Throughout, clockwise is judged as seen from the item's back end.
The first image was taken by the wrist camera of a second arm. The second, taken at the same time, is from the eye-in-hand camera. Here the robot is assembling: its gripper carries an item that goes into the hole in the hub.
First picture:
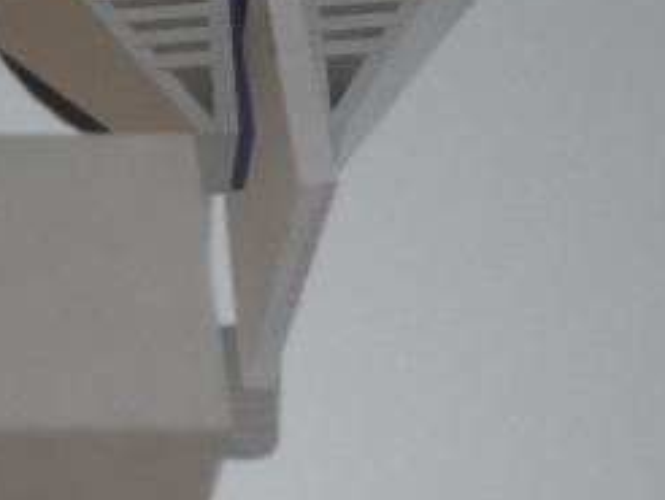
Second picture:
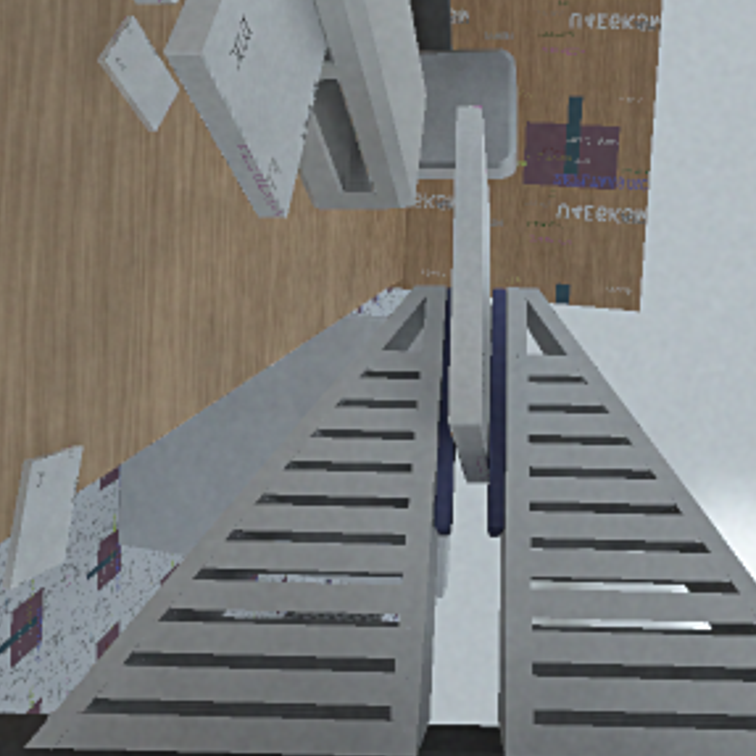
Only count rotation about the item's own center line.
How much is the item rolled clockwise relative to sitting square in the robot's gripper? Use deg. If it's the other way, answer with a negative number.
-4
